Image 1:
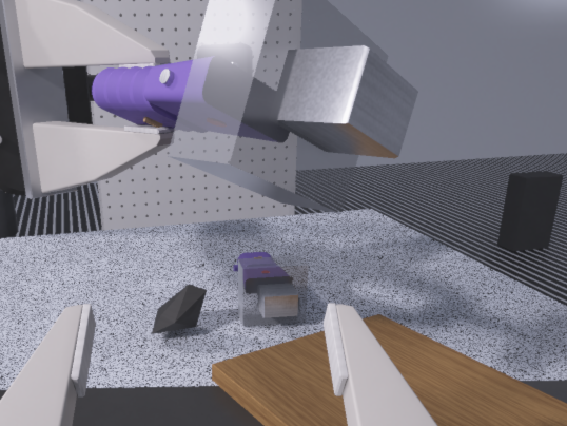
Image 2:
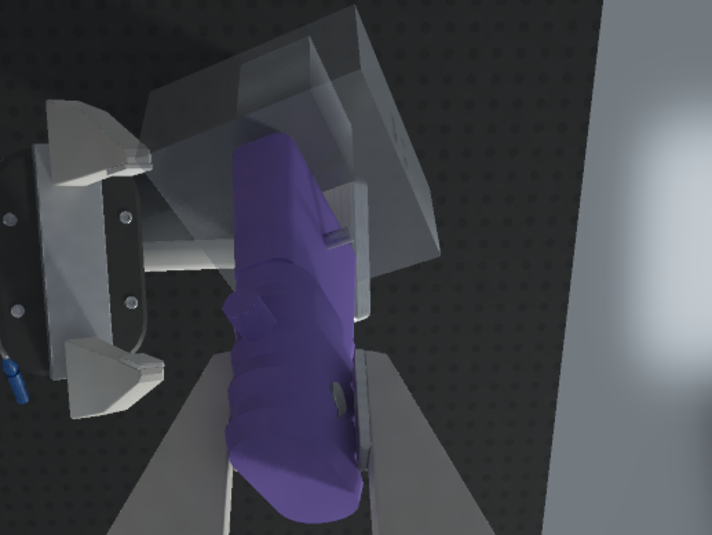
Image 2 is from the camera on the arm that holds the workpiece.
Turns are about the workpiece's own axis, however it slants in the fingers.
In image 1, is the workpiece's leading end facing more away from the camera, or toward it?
toward
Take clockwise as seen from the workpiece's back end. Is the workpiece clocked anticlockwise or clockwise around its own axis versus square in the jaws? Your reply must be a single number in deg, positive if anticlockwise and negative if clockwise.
24
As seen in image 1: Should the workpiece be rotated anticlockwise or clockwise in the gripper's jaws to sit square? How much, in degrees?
anticlockwise, 24°
